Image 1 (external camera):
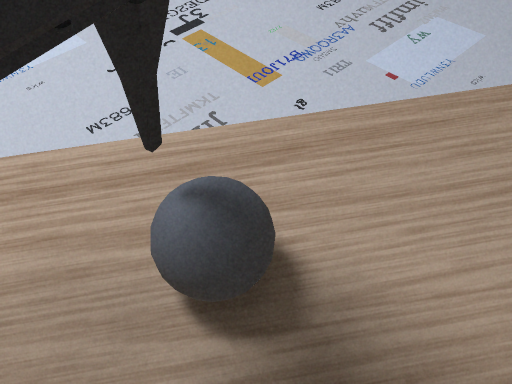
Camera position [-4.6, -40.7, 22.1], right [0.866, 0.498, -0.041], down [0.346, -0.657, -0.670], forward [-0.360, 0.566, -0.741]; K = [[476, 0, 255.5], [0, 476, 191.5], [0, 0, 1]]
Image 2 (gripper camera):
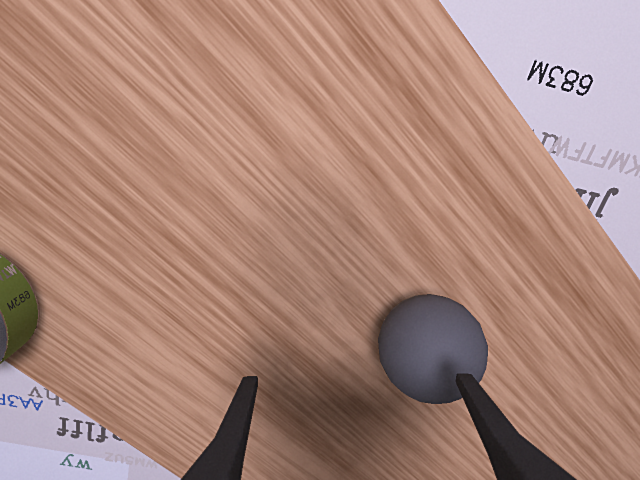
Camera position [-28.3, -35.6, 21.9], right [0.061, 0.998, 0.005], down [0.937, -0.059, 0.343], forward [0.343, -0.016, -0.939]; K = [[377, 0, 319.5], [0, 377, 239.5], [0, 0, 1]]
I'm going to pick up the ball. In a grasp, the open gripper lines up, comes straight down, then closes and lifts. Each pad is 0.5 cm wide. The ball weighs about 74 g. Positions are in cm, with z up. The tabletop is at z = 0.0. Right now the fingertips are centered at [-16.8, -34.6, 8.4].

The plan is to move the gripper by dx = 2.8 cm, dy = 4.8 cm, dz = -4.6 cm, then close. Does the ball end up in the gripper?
Yes

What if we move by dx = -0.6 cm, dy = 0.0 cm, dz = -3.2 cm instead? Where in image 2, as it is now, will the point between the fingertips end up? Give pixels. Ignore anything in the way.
[350, 326]

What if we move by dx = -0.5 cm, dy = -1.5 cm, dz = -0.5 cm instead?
[322, 363]

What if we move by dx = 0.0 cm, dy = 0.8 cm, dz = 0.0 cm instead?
[375, 377]

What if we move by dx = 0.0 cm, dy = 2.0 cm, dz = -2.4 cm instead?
[392, 344]
